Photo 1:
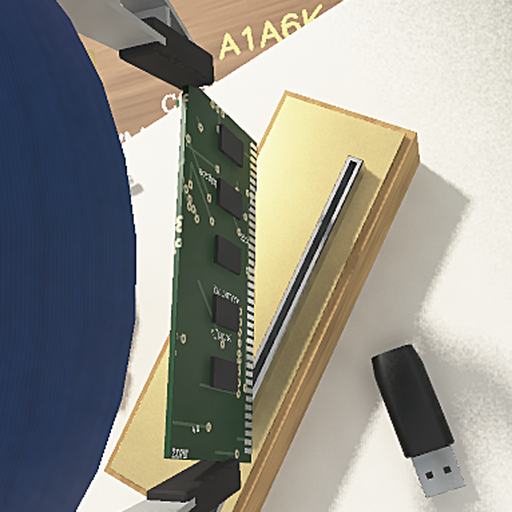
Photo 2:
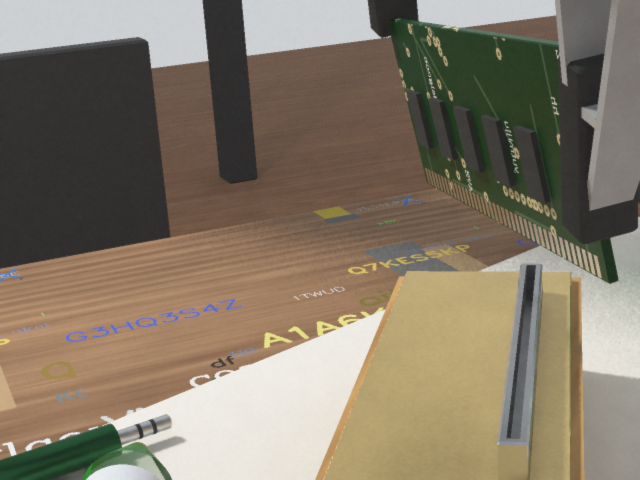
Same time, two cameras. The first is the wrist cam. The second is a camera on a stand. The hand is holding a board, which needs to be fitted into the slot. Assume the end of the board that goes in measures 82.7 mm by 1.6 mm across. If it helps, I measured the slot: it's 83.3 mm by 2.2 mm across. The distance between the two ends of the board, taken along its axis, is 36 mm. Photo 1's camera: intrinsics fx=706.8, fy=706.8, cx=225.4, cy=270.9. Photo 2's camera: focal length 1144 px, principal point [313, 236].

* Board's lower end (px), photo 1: [252, 293]
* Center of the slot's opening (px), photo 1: [293, 291]
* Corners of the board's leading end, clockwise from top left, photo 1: [252, 150], [257, 149], [251, 454], [245, 454]
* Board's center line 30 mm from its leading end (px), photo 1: [191, 261]
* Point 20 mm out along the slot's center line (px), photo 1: [277, 277]
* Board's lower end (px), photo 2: [505, 223]
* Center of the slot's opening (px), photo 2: [523, 336]
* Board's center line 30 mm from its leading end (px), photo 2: [468, 64]
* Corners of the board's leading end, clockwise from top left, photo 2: [430, 185], [436, 183], [612, 278], [603, 281]
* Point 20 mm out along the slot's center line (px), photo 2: [522, 238]
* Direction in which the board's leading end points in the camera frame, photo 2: [0.26, 0.92, 0.28]
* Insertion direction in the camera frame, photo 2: [0.07, 0.95, 0.30]
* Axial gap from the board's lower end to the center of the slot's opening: 25.2 mm
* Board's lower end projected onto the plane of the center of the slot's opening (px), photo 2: [507, 350]
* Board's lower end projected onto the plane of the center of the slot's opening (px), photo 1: [275, 309]

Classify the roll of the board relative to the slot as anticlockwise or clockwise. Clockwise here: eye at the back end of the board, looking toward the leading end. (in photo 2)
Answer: Anticlockwise

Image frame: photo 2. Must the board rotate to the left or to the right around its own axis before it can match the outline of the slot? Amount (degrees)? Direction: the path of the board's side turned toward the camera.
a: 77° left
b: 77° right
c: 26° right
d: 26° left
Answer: d

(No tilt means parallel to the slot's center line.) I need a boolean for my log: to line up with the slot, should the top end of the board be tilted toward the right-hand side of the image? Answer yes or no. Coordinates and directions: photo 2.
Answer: yes

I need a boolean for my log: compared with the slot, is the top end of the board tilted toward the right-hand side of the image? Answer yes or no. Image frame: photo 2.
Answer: no

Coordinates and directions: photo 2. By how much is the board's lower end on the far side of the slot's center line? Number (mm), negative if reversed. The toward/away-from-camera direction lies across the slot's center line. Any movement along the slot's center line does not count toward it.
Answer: -6.7

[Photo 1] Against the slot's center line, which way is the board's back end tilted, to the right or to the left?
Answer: Left

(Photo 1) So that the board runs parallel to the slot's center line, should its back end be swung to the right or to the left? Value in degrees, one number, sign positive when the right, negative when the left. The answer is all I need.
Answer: 10

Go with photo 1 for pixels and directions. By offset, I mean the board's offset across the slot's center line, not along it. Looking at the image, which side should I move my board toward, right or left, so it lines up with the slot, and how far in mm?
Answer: Right, 5.5 mm
